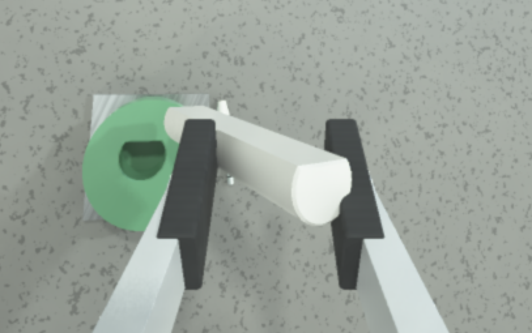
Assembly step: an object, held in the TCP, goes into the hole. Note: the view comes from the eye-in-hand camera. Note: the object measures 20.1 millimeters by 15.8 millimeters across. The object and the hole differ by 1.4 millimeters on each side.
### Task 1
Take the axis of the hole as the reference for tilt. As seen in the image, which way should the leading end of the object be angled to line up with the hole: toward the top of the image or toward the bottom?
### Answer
bottom

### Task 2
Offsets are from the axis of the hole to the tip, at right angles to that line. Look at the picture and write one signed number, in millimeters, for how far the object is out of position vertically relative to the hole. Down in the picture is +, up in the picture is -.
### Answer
-21.1 mm

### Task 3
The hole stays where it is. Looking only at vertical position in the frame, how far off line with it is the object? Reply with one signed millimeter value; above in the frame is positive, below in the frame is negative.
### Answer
+21.1 mm

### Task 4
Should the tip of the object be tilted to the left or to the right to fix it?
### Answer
The tip should be tilted to the right.

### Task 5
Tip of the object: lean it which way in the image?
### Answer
Right

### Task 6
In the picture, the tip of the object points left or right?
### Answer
left

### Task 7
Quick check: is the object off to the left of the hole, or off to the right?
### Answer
It's off to the right.

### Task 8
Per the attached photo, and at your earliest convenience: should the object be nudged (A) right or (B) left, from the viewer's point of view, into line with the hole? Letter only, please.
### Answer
B

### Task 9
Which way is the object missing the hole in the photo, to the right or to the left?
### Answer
It's missing it to the right.
